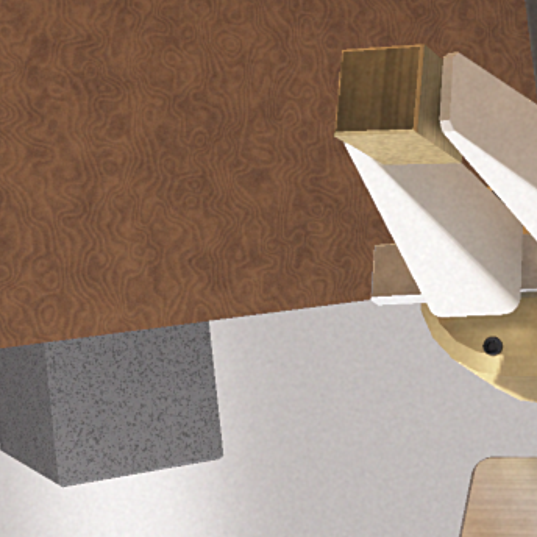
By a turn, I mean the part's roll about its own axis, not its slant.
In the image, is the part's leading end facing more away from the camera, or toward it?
toward
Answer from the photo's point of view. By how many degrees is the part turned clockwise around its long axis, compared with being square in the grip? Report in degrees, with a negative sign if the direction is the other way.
5
